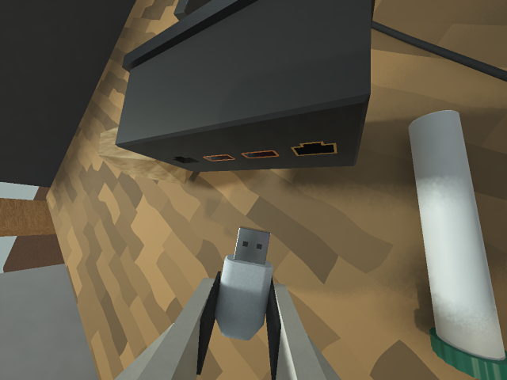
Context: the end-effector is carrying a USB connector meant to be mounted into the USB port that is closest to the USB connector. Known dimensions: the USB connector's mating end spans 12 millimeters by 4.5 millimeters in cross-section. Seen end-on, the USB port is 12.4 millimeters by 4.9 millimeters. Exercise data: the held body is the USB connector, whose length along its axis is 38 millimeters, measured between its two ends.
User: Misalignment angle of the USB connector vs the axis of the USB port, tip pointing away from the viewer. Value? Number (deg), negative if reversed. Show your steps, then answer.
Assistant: Tip at [254, 229]
30 mm back along its center line: [240, 309]
If it were straight, that would be at [247, 312]
The difference has a component of 2.1 px away from the viewer
At about 1.51 px/mm, that's 2.1 / 1.51 = 1.4 mm
Its rear end leans asin(1.4 / 30) = 3° that way, so its tip points toward the viewer
Answer: -3
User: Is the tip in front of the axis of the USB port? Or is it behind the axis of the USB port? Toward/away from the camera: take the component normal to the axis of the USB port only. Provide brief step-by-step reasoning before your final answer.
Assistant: Tip at [254, 229], USB port at [259, 154]
Gap along the axis ≈ 28.6 mm
Pushed straight in, it lands at [261, 158]
Its miss has a component of 3.7 px away from the viewer
Scale that way ≈ 0.82 px/mm
Offset = 3.7 / 0.82 = 4.5 mm
Answer: Behind
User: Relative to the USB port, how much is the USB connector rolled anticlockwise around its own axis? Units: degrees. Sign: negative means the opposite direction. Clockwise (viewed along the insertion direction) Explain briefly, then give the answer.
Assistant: Across its tip, its midline runs from [239, 226] to [270, 231]
Matched to the USB port, that would run from [241, 225] to [268, 232]
So it's rolled about 28° clockwise
Answer: -28
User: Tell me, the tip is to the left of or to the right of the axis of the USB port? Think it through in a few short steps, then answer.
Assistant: Tip at [254, 229], USB port at [259, 154]
Gap along the axis ≈ 28.6 mm
Pushed straight in, it lands at [261, 158]
Its miss has a component of 1.7 px to the right
Scale that way ≈ 2.51 px/mm
Offset = 1.7 / 2.51 = 0.7 mm
Answer: Right
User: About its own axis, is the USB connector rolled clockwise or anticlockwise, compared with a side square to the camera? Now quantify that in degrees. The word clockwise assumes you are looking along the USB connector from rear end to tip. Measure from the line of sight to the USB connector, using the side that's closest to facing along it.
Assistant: 3° clockwise
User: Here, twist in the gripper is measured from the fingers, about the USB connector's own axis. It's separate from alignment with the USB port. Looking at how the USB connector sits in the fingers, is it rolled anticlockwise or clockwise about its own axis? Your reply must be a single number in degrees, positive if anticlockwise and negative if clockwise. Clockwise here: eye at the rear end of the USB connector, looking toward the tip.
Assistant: 0
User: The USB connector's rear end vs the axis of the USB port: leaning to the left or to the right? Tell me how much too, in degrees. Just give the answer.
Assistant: 5° left
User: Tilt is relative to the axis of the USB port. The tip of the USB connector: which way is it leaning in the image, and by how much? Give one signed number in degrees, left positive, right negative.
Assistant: -5°
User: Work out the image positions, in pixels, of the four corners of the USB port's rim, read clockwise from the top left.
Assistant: [242, 153], [272, 151], [277, 155], [248, 157]
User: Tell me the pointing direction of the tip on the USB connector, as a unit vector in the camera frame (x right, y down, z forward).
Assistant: [0.18, -0.98, 0.08]
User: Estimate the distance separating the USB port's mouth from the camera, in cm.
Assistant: 6.8 cm
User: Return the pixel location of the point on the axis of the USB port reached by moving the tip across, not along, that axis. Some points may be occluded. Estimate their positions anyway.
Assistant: [253, 230]
